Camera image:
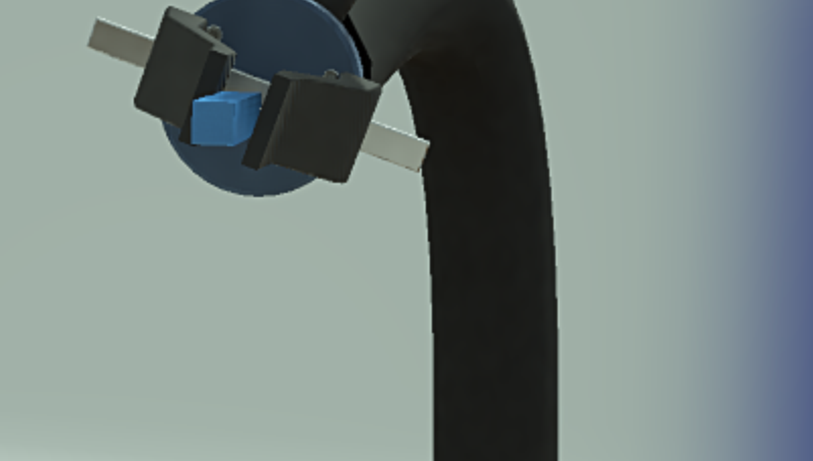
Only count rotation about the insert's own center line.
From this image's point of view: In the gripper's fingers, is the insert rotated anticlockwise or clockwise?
anticlockwise

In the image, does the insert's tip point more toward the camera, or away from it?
toward

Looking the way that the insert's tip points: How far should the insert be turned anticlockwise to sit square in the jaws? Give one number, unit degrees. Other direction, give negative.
18.5

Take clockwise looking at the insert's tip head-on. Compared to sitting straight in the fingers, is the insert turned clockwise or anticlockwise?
anticlockwise
